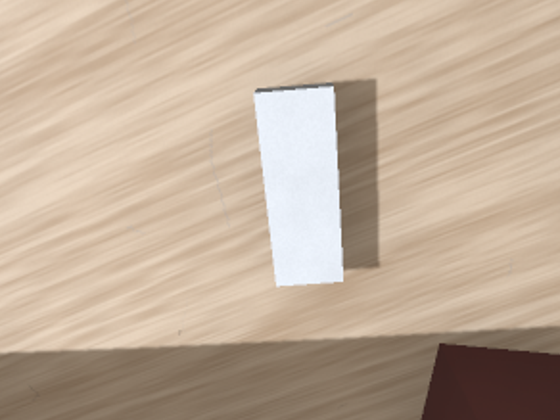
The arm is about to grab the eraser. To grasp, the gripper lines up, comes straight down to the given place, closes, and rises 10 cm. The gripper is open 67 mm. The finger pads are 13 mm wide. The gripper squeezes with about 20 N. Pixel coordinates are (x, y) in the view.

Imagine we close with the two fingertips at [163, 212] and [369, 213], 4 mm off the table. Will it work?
Yes.
